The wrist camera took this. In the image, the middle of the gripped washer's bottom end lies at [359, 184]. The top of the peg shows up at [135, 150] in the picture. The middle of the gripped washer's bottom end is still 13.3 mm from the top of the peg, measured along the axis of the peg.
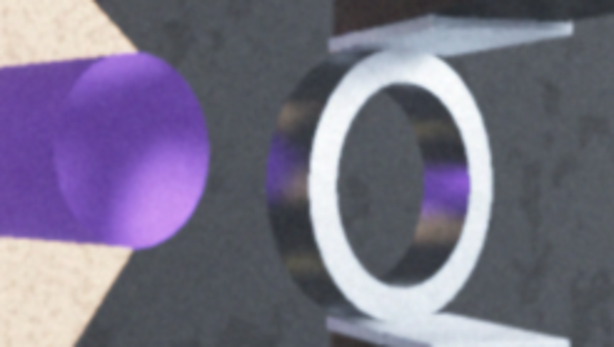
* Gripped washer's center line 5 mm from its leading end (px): [395, 184]
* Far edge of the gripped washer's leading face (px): [443, 183]
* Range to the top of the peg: 14.2 cm
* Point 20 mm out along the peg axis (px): [266, 148]
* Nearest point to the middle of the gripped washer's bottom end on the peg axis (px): [218, 149]
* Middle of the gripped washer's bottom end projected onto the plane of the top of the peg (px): [273, 182]
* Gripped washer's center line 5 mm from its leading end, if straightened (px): [395, 184]
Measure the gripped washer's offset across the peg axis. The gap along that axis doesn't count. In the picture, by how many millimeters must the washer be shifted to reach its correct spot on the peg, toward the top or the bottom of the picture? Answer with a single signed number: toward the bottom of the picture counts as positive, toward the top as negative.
-3.6 mm
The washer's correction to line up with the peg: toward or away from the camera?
Toward
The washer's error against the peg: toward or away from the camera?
Away
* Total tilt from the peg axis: 0.0 deg
